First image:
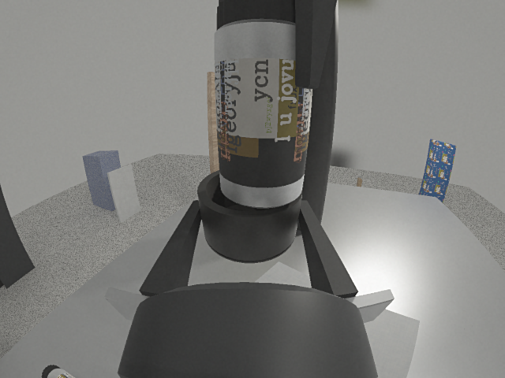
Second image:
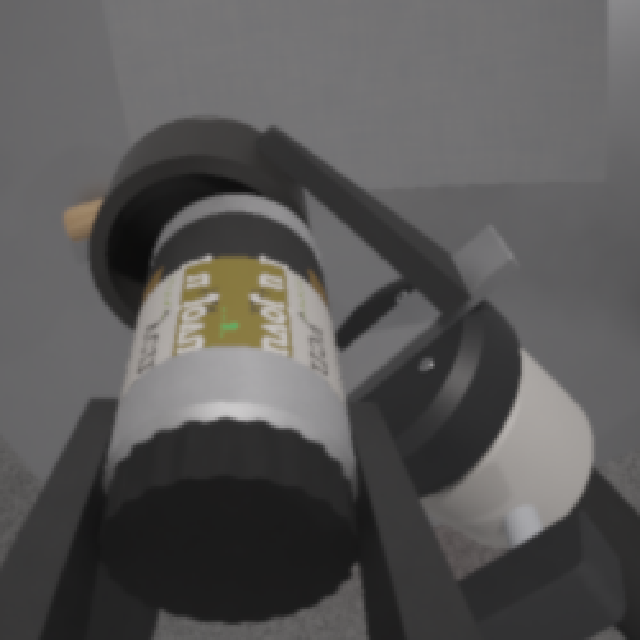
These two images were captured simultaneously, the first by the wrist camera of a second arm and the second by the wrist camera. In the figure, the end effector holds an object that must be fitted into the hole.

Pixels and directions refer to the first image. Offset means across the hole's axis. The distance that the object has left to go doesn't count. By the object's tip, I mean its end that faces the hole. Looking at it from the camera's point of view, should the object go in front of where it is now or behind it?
behind

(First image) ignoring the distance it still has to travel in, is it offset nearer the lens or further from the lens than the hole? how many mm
nearer the lens, 7.5 mm

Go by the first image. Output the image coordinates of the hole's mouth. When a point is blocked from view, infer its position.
(249, 185)

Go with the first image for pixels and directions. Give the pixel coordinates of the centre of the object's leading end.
(261, 187)

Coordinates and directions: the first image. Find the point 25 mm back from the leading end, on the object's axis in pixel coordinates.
(262, 144)

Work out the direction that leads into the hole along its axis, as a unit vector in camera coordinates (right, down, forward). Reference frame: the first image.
[0.00, 0.87, 0.50]

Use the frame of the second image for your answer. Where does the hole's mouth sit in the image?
(200, 262)

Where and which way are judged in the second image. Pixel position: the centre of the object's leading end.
(236, 267)

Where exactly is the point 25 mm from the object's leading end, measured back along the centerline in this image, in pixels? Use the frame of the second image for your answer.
(235, 319)

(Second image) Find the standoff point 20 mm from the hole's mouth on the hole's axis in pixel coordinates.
(195, 301)

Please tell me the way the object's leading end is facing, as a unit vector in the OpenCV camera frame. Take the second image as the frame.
[0.02, -0.62, 0.79]

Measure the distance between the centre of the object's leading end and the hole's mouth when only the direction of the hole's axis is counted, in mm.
3.0

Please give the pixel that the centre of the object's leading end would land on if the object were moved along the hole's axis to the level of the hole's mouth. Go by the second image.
(236, 261)

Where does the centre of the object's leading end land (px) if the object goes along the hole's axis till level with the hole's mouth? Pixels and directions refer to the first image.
(261, 191)
